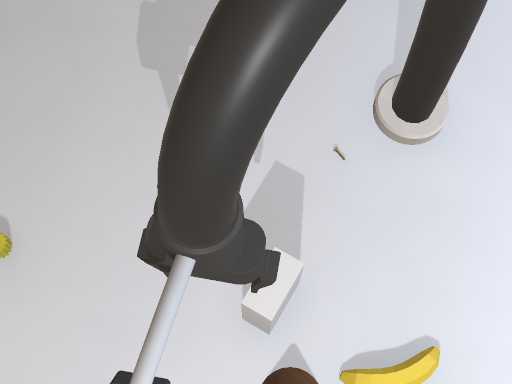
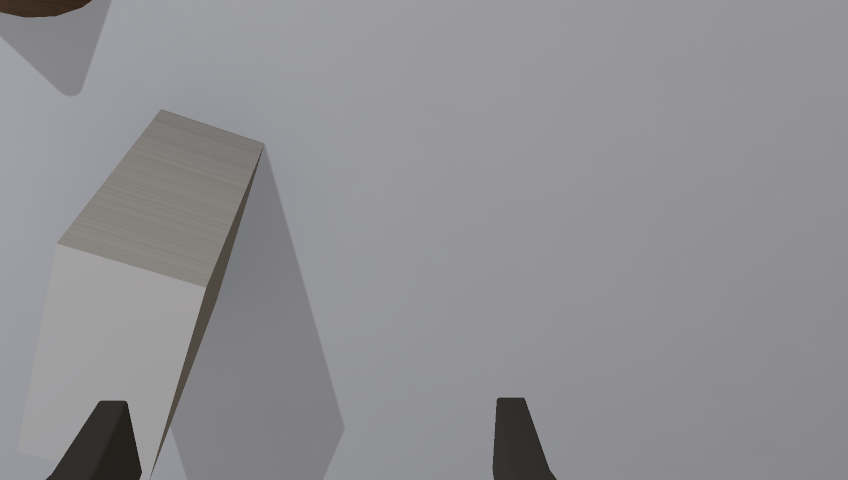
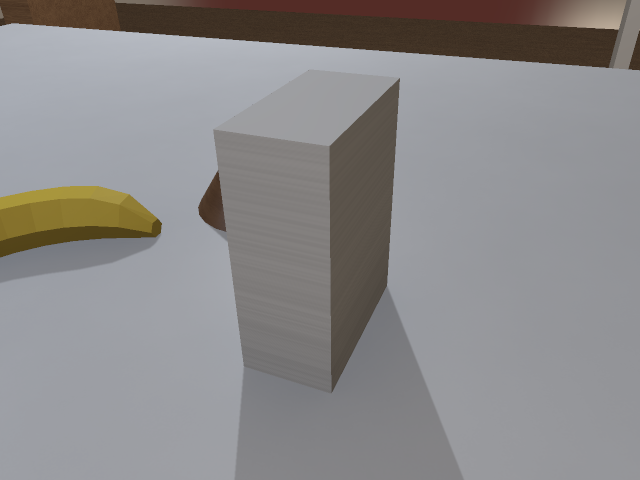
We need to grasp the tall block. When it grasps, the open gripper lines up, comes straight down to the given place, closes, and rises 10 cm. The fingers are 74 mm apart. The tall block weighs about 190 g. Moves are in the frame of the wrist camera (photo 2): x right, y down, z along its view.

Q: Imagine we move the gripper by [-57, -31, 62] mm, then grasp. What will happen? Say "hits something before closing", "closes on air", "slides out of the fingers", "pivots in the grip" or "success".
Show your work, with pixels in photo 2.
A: Open fingertips: [9, 276] and [273, 274]
Their height above the table: 55 mm
Way in: clear.
The fingers overlap it by 36 mm from their tips.
Width at the pads: 41 mm
Once gripped, the pads press on it about 5° from head-on.
Weight: about 190 g
Center of mass: [155, 279], 8 mm horizontally from the middle of where it's gripped
The pads can hold that.
Answer: success

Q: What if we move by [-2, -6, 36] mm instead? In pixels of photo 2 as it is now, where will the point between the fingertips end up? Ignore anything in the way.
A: [326, 379]

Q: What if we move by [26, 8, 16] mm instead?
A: [438, 456]

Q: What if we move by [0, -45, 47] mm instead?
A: [339, 223]

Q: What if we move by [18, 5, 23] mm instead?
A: [405, 434]

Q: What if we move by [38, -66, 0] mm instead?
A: [501, 116]

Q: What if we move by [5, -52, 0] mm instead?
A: [340, 183]

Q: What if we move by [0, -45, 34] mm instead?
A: [333, 223]

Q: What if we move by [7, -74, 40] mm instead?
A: [363, 110]
